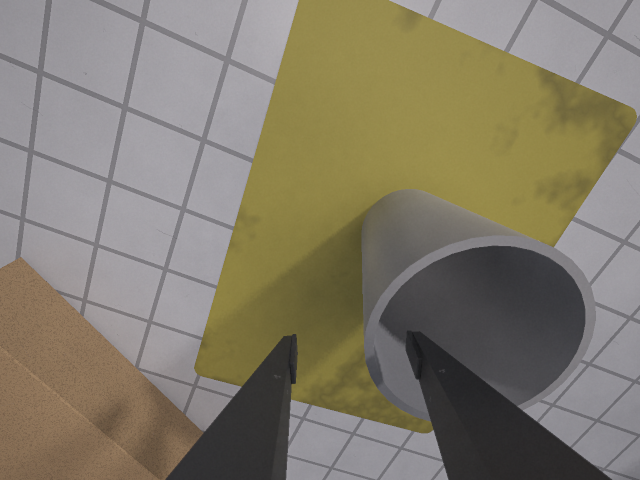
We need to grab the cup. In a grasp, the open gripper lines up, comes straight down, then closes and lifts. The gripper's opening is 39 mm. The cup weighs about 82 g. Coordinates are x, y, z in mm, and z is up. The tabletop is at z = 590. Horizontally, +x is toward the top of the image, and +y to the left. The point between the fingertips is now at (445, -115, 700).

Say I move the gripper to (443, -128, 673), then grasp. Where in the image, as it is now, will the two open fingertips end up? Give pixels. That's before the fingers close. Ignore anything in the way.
(330, 307) and (420, 304)

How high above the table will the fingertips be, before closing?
83 mm

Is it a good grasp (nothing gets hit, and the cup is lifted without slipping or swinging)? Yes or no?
Yes

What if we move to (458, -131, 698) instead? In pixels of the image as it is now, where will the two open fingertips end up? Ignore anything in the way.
(343, 308) and (454, 304)

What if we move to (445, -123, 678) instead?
(318, 309) and (412, 305)
